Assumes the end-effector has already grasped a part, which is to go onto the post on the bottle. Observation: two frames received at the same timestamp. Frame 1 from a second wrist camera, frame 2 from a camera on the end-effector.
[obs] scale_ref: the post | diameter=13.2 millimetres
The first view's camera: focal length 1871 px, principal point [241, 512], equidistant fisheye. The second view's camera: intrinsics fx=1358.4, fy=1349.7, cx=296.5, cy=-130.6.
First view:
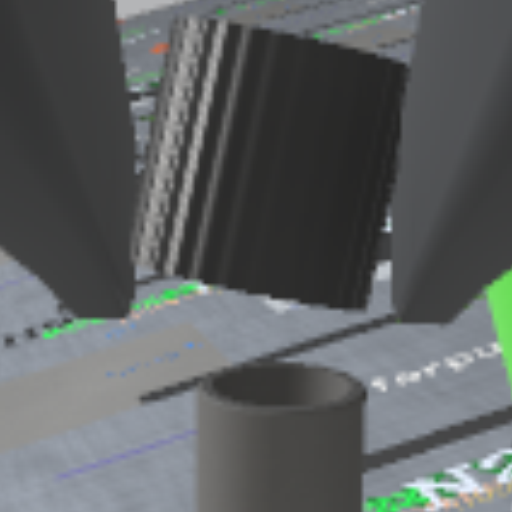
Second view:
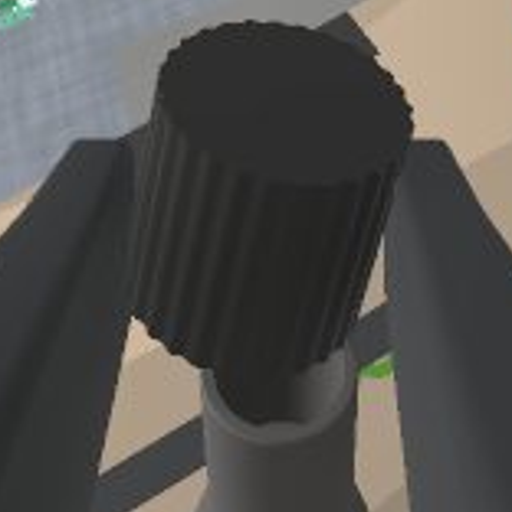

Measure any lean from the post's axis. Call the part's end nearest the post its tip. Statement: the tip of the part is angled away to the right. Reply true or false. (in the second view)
false

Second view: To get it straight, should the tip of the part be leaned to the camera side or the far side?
Lean it 10.1° to the far side.

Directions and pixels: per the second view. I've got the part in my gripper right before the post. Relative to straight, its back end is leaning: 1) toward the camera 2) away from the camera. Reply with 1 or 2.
2

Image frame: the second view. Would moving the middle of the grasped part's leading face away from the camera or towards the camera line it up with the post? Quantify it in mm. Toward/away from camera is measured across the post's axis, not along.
Towards, 3.4 mm

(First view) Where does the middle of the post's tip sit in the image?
[281, 385]

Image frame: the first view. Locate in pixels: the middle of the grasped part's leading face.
[244, 284]

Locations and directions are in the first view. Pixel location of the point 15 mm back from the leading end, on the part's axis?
[285, 96]

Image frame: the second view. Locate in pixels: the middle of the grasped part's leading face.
[242, 283]

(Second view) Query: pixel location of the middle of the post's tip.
[279, 368]

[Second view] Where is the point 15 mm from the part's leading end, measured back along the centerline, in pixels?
[276, 140]

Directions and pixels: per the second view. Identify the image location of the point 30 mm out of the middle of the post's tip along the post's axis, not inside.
[275, 128]

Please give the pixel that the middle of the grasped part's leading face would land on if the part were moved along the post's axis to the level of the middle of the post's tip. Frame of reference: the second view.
[244, 333]

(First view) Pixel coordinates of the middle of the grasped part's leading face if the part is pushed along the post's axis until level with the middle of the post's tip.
[243, 372]

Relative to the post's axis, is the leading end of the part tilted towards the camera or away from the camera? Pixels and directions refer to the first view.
Towards

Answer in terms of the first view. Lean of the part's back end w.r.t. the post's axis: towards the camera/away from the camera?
Away
